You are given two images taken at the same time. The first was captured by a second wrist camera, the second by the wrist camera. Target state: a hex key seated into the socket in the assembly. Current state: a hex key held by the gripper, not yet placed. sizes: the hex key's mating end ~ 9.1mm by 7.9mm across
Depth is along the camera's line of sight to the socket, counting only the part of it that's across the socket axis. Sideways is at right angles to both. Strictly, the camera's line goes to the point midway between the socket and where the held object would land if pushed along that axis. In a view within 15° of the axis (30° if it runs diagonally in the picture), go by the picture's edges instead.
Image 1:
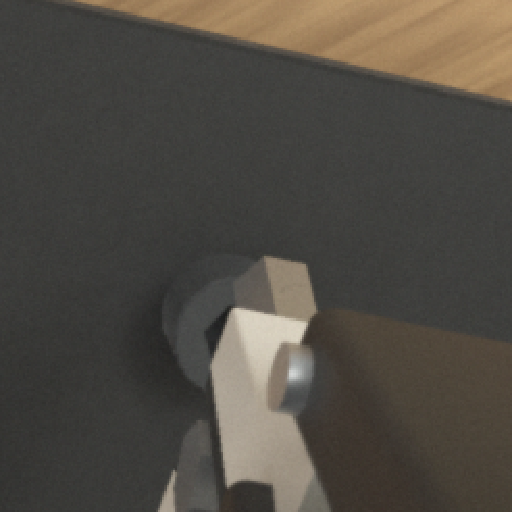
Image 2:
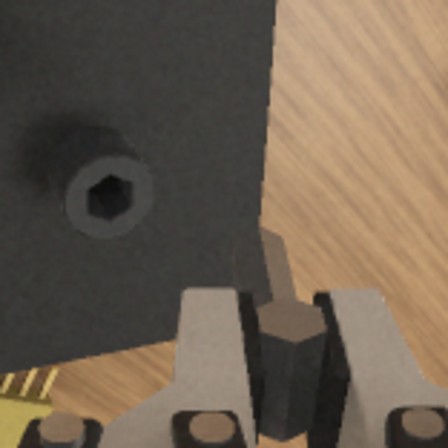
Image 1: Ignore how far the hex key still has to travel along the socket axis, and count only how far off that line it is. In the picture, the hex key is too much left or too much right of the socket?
Too much left

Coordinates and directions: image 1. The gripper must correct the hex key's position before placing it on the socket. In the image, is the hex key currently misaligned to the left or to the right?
To the left

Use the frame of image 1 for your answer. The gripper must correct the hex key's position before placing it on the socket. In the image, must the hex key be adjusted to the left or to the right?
To the right

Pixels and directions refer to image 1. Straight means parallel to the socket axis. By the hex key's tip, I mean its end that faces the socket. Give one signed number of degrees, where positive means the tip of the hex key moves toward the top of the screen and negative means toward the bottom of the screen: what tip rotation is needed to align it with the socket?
-17

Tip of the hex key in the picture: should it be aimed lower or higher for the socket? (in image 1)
lower

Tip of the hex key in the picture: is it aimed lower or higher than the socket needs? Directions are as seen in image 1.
higher

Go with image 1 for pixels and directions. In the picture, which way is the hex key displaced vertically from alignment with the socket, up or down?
Up

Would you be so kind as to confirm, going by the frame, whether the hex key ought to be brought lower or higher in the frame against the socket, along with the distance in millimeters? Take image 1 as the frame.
Lower, 15.4 mm

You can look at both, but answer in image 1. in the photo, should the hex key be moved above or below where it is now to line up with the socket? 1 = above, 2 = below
2
